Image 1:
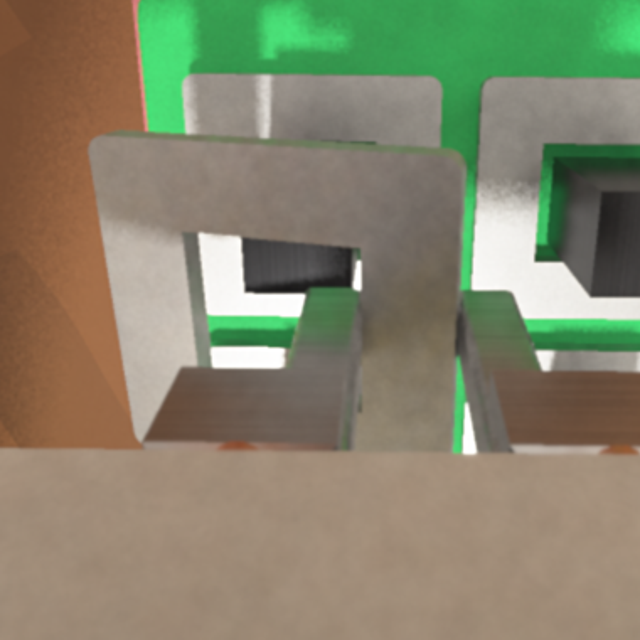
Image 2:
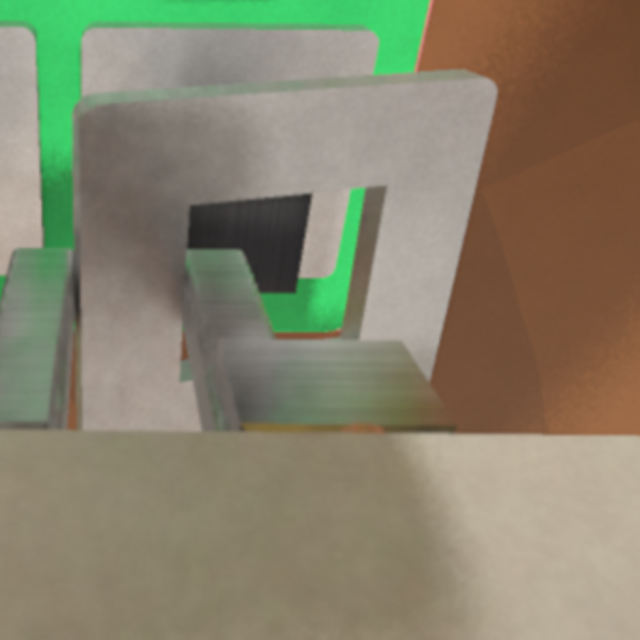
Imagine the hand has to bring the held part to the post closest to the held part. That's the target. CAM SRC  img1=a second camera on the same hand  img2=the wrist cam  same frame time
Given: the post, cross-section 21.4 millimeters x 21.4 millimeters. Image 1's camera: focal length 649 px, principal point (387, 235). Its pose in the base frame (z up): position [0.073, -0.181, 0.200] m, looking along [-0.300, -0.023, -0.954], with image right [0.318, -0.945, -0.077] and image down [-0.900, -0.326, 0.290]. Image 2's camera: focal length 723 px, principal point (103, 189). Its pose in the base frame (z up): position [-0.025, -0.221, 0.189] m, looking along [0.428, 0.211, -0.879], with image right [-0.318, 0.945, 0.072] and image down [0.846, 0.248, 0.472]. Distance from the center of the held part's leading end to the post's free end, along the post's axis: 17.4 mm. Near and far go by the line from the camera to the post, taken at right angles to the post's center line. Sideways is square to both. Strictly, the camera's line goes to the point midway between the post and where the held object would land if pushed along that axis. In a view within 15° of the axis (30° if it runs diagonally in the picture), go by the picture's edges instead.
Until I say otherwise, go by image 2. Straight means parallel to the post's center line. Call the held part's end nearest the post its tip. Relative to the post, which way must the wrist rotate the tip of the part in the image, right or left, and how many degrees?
Right, 13.8 degrees
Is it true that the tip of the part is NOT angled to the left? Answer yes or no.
no
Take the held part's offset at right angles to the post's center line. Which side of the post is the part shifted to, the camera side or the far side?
The camera side, 6.1 mm.
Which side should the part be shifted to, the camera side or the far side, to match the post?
The far side, 6.1 mm.
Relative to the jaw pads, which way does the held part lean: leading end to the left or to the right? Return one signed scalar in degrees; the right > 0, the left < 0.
-13.3
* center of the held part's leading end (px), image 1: (285, 310)
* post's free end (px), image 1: (296, 242)
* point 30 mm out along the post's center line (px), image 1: (269, 304)
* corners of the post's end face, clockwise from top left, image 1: (237, 187), (352, 188), (353, 295), (243, 294)
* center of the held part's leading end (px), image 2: (265, 269)
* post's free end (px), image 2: (243, 243)
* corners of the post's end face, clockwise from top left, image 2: (186, 189), (313, 190), (296, 293), (179, 292)
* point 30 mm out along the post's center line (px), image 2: (279, 359)
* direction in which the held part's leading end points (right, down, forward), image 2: [-0.23, -0.40, 0.89]
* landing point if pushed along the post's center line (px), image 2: (245, 211)
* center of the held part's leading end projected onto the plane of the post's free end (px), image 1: (298, 274)
